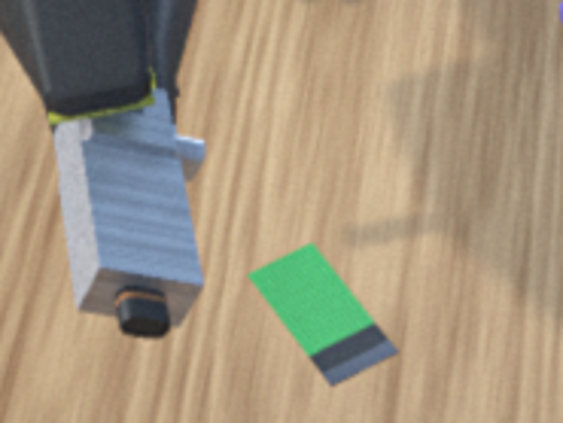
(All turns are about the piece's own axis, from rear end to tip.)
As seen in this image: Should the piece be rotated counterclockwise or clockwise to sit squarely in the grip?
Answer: counterclockwise
